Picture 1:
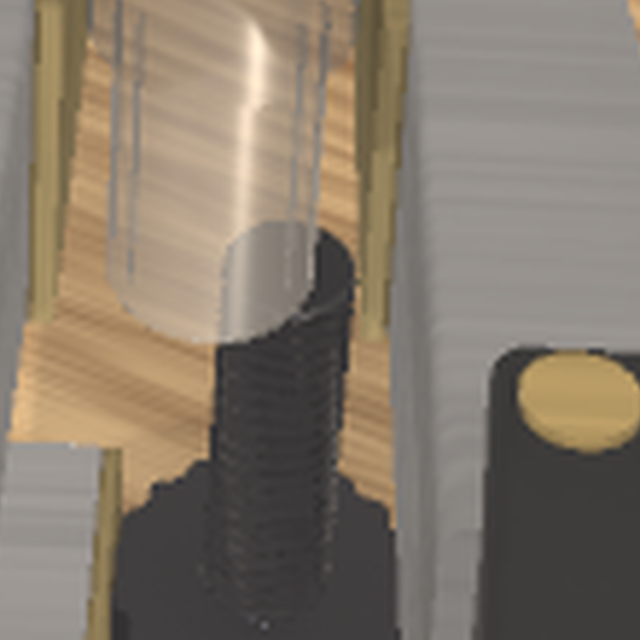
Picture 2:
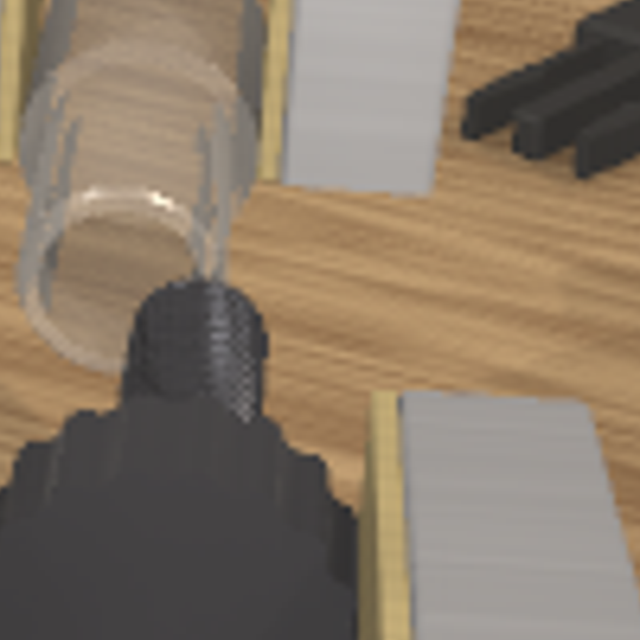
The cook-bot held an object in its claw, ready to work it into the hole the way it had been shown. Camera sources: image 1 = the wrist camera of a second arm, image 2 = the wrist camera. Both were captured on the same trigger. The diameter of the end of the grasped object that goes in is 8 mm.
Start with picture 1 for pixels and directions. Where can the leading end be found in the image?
(290, 263)

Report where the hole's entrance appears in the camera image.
(209, 271)

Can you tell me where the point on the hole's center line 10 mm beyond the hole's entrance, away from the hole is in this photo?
(203, 402)

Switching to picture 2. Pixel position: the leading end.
(199, 337)

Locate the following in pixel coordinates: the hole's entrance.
(120, 285)

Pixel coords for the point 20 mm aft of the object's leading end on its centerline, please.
(176, 521)

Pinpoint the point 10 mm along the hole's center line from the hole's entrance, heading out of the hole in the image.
(108, 371)

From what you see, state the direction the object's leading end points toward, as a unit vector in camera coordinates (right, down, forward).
[0.04, -0.32, 0.95]

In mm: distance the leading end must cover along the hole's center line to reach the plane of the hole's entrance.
1.2 mm

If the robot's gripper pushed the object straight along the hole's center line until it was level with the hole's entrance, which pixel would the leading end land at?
(199, 326)

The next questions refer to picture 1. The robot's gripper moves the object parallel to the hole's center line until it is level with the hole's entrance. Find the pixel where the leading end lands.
(291, 247)

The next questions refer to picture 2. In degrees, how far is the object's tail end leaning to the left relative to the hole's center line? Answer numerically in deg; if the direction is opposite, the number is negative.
1

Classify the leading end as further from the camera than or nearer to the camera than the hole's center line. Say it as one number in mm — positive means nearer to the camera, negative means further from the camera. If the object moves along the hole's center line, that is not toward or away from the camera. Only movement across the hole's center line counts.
-2.1

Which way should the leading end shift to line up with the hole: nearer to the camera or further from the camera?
Nearer

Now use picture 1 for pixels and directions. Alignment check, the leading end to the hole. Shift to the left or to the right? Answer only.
Left

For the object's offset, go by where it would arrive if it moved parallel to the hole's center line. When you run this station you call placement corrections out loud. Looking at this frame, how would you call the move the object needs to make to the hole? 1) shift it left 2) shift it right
1

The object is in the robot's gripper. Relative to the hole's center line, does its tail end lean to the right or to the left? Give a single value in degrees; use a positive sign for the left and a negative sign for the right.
1

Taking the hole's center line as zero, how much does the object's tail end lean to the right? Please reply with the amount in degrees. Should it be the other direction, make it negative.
-1
